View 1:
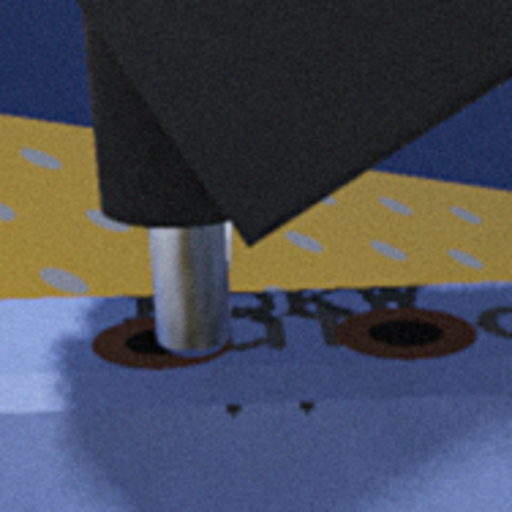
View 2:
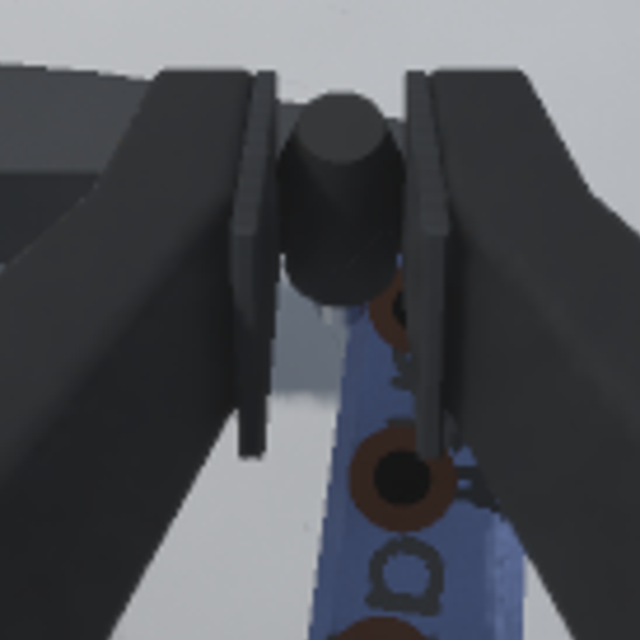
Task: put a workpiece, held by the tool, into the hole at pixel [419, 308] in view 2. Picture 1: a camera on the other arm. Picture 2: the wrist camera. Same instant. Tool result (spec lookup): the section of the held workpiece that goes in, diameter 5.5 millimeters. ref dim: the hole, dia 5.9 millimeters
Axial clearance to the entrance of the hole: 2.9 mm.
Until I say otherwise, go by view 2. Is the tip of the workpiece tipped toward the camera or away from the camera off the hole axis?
Toward

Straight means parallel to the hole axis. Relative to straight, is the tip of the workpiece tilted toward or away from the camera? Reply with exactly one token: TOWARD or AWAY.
TOWARD

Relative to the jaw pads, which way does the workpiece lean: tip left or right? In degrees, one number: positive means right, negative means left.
0.0

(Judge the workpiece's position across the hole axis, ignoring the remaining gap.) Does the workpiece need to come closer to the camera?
No.

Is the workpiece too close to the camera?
Yes.

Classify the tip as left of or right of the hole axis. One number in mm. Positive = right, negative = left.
-8.5

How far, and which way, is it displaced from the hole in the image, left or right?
8.5 mm left
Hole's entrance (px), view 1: [162, 342]
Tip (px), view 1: [195, 346]
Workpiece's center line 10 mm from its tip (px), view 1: [186, 215]
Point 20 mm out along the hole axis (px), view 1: [151, 89]
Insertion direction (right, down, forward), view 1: [0.03, 0.91, 0.41]
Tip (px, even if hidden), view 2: [341, 308]
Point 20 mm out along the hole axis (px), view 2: [428, 214]
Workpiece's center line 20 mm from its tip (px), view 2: [341, 206]
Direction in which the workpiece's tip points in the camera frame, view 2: [0.00, 0.62, 0.79]
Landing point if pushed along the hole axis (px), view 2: [341, 320]
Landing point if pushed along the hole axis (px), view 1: [197, 382]
